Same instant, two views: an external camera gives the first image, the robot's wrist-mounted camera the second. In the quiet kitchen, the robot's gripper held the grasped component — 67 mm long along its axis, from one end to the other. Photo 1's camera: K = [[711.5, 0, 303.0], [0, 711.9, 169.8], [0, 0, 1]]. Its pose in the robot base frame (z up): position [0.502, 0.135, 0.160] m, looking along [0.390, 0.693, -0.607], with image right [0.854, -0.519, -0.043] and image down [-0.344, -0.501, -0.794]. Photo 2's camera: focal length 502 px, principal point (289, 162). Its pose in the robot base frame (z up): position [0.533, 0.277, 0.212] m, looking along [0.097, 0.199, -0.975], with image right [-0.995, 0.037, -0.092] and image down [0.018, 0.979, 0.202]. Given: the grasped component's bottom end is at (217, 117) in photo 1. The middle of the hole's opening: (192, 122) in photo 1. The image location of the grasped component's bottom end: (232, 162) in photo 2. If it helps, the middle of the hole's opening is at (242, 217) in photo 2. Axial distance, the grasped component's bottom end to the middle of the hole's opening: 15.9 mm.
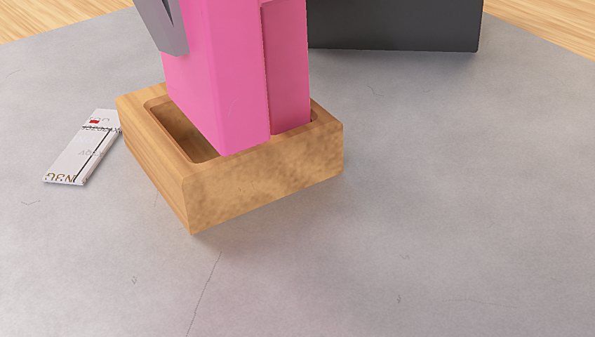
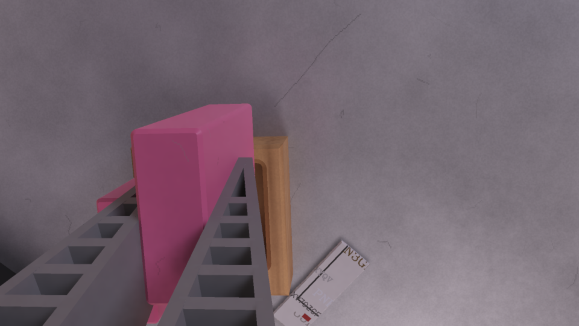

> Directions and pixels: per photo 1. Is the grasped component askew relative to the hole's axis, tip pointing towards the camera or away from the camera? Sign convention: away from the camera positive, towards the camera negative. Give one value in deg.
0.3
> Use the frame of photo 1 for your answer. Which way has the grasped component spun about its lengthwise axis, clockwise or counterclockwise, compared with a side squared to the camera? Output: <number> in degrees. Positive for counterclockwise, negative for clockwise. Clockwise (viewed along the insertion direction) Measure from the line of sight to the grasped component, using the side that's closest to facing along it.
21.3
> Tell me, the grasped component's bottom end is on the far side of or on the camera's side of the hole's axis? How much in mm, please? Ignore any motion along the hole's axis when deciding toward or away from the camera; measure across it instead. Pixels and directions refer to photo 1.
24.1 mm to the camera's side
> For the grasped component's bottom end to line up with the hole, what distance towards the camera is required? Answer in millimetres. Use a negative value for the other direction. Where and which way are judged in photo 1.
-24.1
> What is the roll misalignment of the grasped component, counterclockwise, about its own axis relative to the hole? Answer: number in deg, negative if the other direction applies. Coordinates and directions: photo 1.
-0.3
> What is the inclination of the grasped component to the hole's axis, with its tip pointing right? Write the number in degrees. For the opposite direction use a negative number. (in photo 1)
-0.1
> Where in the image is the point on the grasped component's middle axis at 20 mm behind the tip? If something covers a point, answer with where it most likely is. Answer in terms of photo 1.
(209, 61)
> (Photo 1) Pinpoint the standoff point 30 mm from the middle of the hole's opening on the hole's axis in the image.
(180, 45)
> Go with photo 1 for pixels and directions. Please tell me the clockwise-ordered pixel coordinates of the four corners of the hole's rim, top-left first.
(147, 103), (190, 89), (243, 143), (195, 161)
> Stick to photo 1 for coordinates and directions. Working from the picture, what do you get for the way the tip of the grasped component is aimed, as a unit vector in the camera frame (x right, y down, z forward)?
[0.04, 0.79, 0.61]
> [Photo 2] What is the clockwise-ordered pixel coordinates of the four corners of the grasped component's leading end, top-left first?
(208, 107), (249, 106), (254, 216), (215, 216)
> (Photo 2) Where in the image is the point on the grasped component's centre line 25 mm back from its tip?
(215, 178)
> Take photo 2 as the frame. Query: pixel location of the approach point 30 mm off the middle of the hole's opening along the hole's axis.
(226, 244)
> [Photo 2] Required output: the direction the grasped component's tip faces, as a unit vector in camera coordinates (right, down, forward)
[0.09, -0.20, 0.98]
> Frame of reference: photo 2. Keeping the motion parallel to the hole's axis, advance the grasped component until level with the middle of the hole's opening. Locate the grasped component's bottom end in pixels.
(240, 154)
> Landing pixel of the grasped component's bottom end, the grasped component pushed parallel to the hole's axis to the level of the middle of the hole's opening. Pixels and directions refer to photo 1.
(222, 158)
